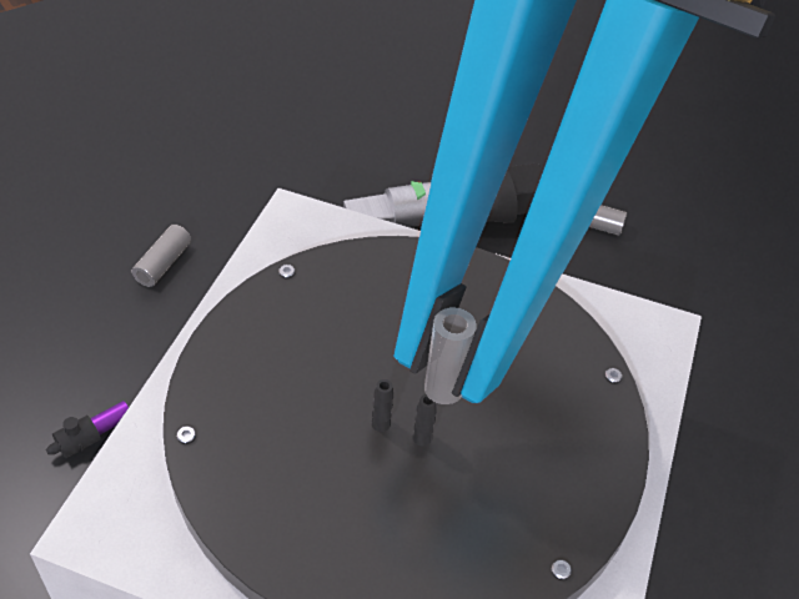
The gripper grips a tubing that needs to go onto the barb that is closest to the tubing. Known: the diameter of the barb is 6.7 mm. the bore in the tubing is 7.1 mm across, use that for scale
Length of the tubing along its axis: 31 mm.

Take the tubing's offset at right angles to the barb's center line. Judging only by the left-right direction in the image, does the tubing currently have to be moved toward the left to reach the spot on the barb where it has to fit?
Yes
